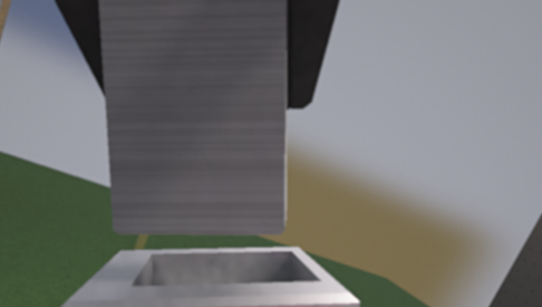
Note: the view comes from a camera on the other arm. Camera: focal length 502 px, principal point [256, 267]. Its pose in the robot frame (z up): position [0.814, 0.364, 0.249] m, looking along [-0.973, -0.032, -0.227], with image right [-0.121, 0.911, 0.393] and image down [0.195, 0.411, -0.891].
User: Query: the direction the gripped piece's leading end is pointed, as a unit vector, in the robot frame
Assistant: [0.00, 0.40, -0.92]

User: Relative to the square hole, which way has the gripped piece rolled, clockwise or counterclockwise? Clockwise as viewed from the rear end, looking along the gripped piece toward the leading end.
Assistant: Clockwise

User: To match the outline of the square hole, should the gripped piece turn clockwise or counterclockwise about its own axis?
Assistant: Counterclockwise

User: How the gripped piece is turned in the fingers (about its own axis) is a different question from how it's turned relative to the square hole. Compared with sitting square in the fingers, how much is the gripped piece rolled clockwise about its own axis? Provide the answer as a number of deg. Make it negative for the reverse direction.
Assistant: 0.0

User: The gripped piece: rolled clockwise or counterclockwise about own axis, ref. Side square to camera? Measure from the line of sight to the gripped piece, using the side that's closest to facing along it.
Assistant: Clockwise

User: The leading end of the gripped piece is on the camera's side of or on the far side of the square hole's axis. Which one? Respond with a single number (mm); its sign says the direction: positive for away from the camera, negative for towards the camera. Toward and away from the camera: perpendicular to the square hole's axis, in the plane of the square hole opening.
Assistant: -1

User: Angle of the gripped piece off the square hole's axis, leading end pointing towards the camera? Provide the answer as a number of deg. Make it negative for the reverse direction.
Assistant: 0.0

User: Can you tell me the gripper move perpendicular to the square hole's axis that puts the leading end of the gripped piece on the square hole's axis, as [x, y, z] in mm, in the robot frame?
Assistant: [-1.5, 3.0, 1.3]
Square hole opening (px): [224, 265]
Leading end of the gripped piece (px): [211, 225]
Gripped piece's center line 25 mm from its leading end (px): [209, 133]
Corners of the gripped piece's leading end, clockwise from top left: [119, 234], [160, 218], [282, 218], [279, 235]
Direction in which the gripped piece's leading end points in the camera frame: [0.01, 0.98, 0.20]
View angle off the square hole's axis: 79.0°
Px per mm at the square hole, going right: 3.5
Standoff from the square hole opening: 12 mm
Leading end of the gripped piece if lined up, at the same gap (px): [224, 225]
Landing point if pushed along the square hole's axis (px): [212, 266]
